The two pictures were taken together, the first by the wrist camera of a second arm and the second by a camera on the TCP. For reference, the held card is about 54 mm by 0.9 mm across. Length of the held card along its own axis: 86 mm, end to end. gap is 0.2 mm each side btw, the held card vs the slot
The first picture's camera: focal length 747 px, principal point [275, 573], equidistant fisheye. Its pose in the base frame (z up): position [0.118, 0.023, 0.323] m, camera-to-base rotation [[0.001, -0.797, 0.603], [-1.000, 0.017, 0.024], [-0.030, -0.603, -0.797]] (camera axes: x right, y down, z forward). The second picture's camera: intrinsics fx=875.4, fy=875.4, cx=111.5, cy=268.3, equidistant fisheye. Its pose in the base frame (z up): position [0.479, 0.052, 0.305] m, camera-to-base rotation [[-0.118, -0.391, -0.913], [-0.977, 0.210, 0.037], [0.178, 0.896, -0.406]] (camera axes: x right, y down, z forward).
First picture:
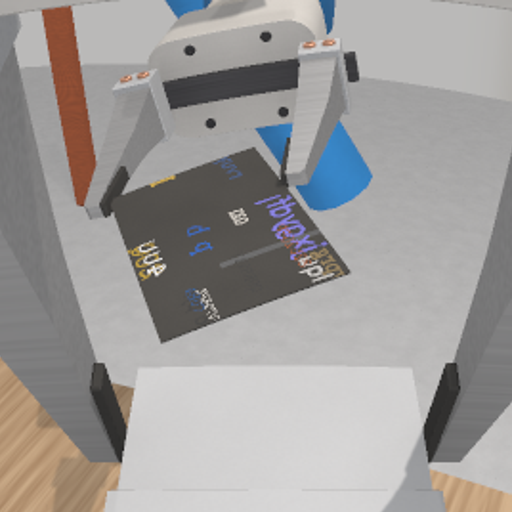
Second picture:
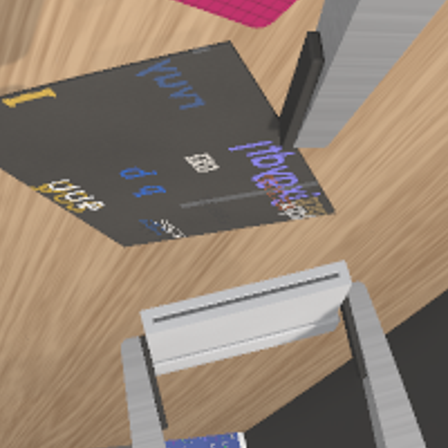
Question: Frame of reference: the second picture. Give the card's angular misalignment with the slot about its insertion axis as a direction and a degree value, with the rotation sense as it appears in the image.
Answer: clockwise 11 deg

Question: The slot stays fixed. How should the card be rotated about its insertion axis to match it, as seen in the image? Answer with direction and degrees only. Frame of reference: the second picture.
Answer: counterclockwise 11 degrees

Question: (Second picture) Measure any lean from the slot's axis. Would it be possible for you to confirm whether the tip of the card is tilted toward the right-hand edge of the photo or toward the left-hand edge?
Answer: It is tilted toward the right-hand edge.

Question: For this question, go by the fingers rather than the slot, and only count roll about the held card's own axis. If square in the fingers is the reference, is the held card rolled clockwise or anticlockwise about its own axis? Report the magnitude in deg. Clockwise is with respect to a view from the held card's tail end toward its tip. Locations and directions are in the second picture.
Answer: 1° anticlockwise

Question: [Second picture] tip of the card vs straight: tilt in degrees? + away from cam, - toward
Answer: +6°

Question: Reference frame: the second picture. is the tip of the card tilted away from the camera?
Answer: yes

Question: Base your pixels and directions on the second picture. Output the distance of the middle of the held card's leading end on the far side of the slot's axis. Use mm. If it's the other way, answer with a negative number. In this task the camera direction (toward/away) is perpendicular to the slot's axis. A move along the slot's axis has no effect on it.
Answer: 5

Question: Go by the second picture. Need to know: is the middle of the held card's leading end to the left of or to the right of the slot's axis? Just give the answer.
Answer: left

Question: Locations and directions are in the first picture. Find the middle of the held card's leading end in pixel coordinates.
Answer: [256, 306]

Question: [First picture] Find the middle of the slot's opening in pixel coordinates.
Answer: [275, 377]

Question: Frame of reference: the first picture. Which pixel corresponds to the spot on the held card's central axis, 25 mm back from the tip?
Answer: [230, 258]

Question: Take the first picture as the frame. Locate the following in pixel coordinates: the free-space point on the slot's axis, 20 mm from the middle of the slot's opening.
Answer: [275, 322]

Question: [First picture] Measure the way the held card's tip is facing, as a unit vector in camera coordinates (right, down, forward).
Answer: [0.32, 0.80, -0.51]

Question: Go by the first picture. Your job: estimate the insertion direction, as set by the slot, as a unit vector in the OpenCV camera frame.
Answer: [0.00, 0.84, -0.54]

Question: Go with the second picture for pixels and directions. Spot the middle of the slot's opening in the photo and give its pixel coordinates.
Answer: [247, 297]

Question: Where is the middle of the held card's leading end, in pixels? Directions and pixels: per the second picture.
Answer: [226, 229]

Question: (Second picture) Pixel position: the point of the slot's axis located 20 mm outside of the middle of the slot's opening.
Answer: [250, 275]

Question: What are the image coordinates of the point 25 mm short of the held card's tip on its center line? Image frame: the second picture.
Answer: [192, 198]

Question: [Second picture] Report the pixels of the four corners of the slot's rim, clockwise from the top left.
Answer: [156, 317], [334, 273], [335, 277], [157, 321]

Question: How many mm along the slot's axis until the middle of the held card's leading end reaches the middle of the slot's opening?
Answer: 37 mm

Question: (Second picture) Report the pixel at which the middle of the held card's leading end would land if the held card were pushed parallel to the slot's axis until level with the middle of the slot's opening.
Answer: [223, 276]

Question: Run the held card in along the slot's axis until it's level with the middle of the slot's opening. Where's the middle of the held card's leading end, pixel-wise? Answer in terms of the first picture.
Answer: [254, 402]

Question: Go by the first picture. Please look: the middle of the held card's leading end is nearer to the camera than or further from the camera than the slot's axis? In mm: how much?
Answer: 8 mm further

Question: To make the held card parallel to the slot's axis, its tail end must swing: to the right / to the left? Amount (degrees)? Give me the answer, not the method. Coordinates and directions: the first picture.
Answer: 19° right

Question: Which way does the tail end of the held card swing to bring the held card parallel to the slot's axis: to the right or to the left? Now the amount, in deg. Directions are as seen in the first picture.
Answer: 19° right
